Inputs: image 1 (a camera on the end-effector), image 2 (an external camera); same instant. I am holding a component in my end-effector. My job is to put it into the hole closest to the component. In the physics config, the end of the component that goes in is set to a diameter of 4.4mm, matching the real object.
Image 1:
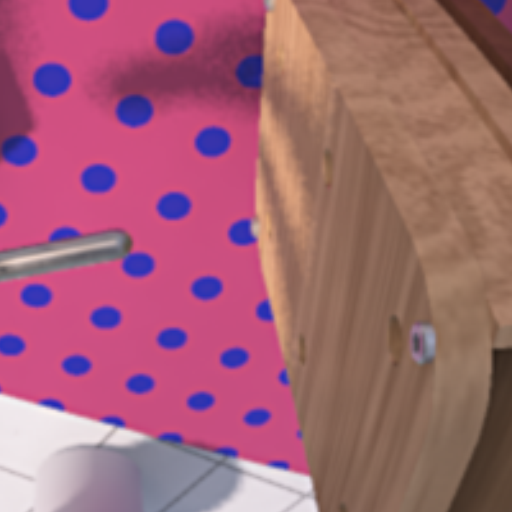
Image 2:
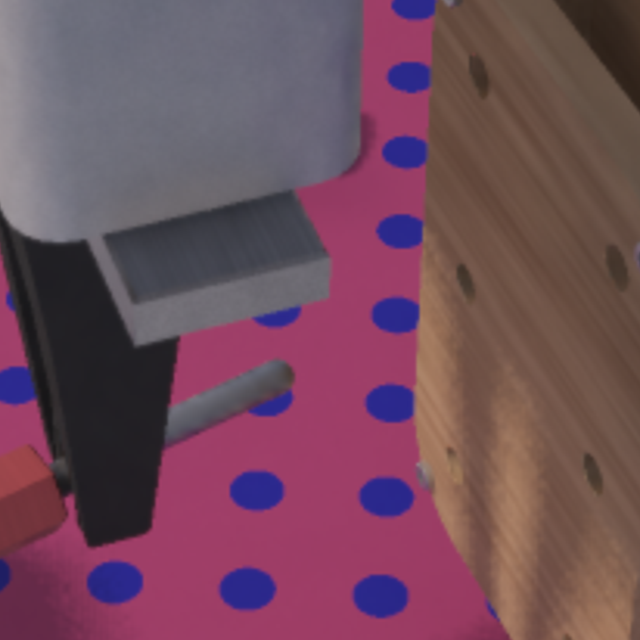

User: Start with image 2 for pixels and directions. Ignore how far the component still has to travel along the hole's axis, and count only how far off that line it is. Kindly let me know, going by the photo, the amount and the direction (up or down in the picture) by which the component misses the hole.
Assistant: Down, 4.0 mm
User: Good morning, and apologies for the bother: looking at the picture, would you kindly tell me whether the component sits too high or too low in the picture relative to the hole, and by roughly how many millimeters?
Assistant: Too low, by 4.0 mm
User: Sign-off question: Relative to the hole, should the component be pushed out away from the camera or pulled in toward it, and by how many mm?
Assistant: Out away from the camera, 8.3 mm
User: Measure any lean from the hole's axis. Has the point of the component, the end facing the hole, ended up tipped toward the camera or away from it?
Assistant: Away from it
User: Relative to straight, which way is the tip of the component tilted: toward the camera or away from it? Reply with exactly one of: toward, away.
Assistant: away
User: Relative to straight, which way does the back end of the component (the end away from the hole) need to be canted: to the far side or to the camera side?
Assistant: Far side
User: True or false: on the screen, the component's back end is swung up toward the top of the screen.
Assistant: False
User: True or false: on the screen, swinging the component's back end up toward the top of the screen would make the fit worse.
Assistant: False
